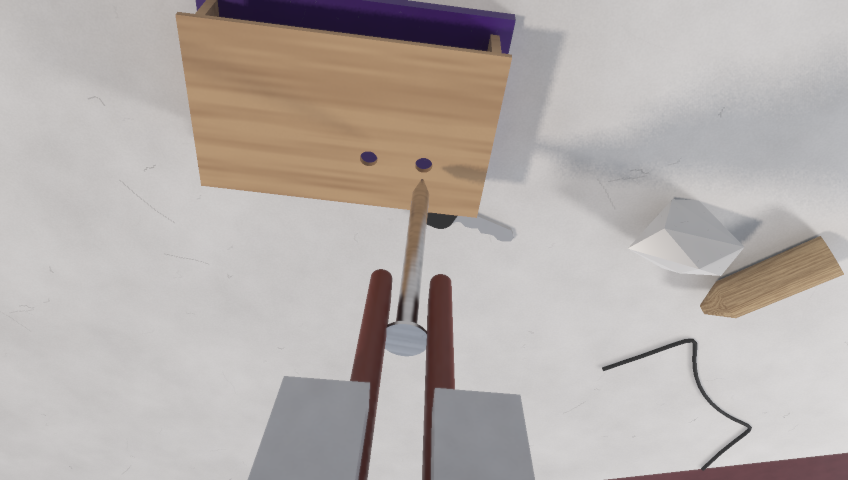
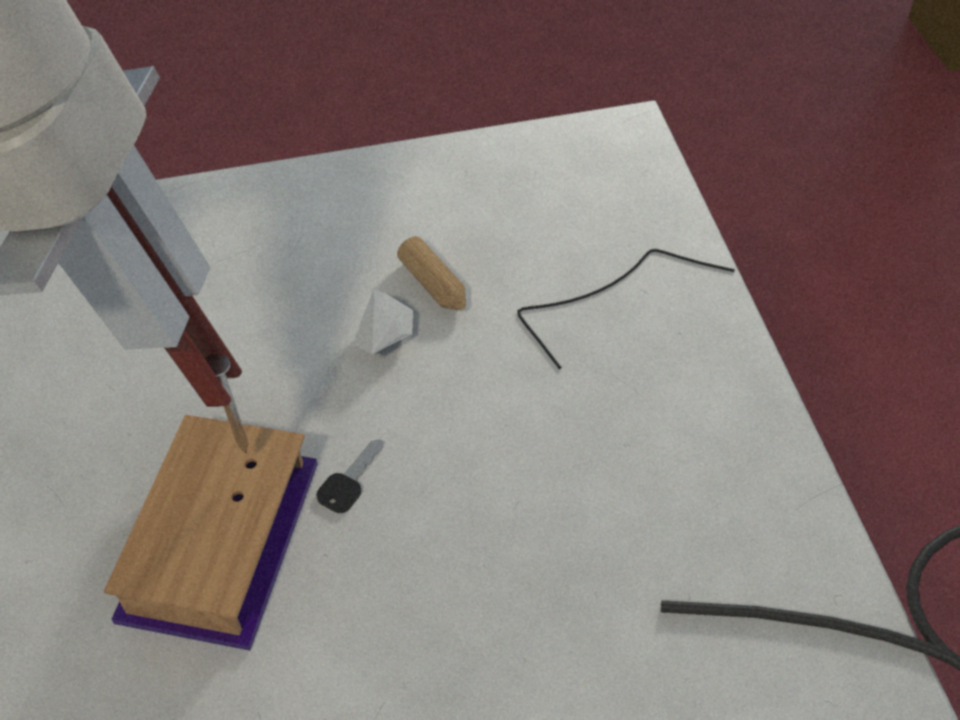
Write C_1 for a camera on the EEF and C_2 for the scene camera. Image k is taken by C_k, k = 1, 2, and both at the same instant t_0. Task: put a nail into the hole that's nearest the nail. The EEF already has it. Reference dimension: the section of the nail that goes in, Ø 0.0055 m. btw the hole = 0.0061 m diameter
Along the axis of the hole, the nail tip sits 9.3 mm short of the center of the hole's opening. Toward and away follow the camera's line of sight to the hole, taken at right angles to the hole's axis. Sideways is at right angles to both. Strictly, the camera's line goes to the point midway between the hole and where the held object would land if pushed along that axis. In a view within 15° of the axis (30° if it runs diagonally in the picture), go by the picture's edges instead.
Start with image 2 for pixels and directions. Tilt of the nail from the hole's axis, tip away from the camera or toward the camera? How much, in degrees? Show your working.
Tip at [246, 452]
50 mm back along its center line: [224, 390]
If it were straight, that would be at [225, 388]
The difference has a component of 1.2 px toward the camera
At about 1.74 px/mm, that's 1.2 / 1.74 = 0.7 mm
Its tail end leans asin(0.7 / 50) = 1° that way, so its tip points away from the camera
Answer: 1° away

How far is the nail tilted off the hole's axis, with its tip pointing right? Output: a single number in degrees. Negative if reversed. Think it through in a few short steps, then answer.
Tip at [246, 452]
50 mm back along its center line: [224, 390]
If it were straight, that would be at [225, 388]
The difference has a component of 1.8 px left
At about 2.32 px/mm, that's 1.8 / 2.32 = 0.8 mm
Its tail end leans asin(0.8 / 50) = 1° that way, so its tip points right
Answer: 1

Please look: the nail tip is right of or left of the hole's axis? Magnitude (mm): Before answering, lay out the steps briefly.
Tip at [246, 452], hole at [250, 463]
Gap along the axis ≈ 9.3 mm
Pushed straight in, it lands at [249, 463]
Its miss has a component of 1.2 px left
Scale that way ≈ 2.13 px/mm
Offset = 1.2 / 2.13 = 0.6 mm
Answer: 0.6 mm left

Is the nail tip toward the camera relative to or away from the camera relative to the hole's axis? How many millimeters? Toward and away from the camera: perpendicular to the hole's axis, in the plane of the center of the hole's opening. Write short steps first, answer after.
Image 2: tip at [246, 452], hole at [250, 463]
Image 1: tip at [422, 179], hole at [423, 165]
Let g be the gap along the axis, d the offset away from image 2's camera, and s the offset to the right in image 2
s ≈ -0.6 mm
In image 2 it looks 5.7 mm out along the axis: 0.59 g + 0.81 d = 5.7
In image 1 it looks 4.7 mm out along the axis: 0.56 g - 0.42 d + 0.71 s = 4.7
Solving: g = 9.3 mm, d = 0.2 mm
Answer: 0.2 mm away
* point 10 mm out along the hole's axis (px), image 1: [422, 182]
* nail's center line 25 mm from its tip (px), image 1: [417, 228]
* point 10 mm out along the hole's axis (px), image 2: [247, 452]
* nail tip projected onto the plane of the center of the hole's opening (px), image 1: [423, 163]

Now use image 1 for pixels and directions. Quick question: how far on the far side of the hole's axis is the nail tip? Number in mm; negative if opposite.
-0.6
